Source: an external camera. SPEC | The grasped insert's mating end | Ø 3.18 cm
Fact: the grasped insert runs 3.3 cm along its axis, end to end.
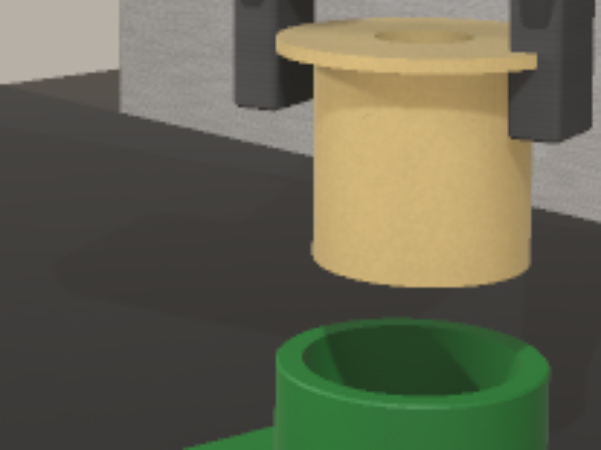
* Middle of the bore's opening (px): [411, 358]
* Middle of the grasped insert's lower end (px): [420, 257]
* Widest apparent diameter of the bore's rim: 219 px
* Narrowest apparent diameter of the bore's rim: 70 px
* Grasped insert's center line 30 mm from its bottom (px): [423, 57]
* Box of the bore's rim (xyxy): [302, 325, 521, 396]
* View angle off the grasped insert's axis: 75°
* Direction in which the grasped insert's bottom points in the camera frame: [0.01, 0.99, 0.14]
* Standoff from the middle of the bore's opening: 16.3 mm
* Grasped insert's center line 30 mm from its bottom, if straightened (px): [423, 57]
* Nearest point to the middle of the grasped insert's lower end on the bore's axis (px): [412, 253]
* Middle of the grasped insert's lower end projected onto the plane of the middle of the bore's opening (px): [419, 363]
